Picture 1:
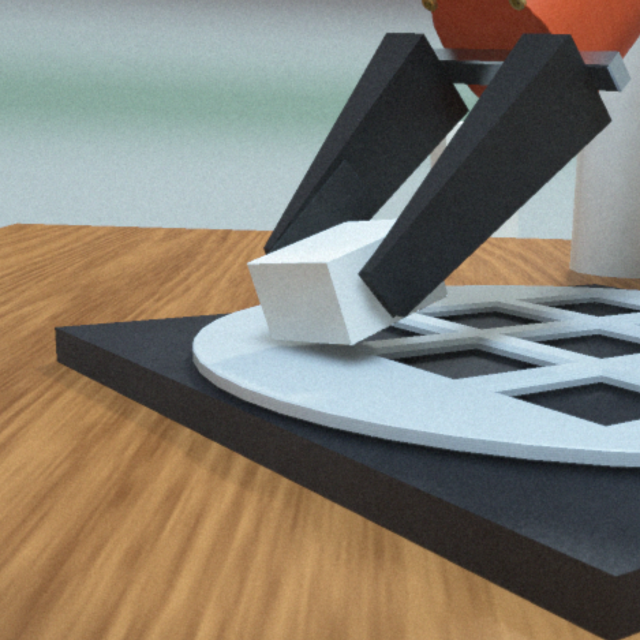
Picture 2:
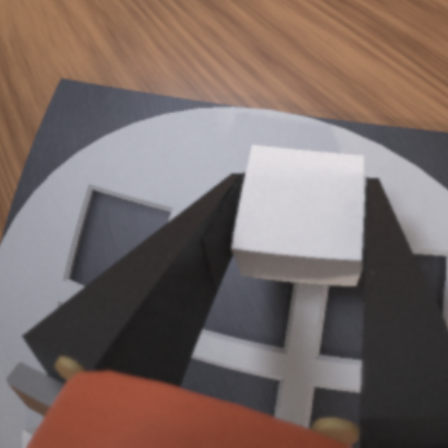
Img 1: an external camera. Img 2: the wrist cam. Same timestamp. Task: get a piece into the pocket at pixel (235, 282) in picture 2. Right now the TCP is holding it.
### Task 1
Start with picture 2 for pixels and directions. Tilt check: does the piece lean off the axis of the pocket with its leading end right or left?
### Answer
Left

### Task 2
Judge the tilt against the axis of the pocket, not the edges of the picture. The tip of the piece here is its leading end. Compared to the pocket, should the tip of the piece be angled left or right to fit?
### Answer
Right.

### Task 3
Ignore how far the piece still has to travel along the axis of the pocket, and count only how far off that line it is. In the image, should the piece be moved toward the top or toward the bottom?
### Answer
Bottom

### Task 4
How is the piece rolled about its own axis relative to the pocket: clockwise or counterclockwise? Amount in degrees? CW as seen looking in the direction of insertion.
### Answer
Counterclockwise, 6°

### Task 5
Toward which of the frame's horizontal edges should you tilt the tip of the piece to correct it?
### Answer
Toward the top edge

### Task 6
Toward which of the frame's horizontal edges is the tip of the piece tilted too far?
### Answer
Toward the bottom edge
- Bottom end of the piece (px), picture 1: (359, 318)
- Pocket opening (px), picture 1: (467, 355)
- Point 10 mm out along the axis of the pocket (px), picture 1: (468, 319)
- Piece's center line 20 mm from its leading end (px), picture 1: (338, 247)
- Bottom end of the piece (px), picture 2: (302, 232)
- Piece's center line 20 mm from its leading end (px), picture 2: (302, 202)
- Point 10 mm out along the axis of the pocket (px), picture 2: (227, 280)
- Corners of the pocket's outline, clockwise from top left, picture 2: (196, 217), (301, 238), (283, 349), (174, 321)
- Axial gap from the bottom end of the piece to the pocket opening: 8.7 mm
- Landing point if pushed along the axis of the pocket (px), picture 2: (305, 236)
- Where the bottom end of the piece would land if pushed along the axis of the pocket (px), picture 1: (359, 349)

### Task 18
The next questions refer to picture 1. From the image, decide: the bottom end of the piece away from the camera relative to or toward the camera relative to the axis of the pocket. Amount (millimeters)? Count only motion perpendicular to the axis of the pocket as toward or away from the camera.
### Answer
Away, 4.8 mm
